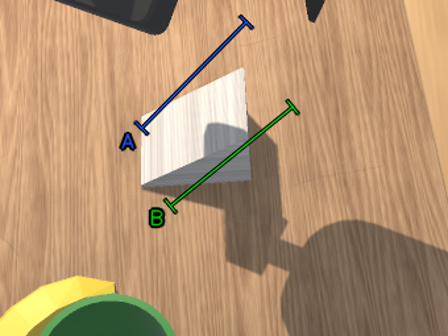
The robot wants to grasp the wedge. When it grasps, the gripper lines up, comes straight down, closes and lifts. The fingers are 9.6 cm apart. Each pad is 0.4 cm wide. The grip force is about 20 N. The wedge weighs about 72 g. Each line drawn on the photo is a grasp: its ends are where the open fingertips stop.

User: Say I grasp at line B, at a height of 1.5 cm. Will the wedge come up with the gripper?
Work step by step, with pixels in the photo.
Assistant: Open fingertips: (170, 206) and (292, 107)
Way in: clear.
The fingers overlap it by 3.2 cm from their tips.
They meet a corner or a slope.
That's too steep for friction to hold.
Answer: No
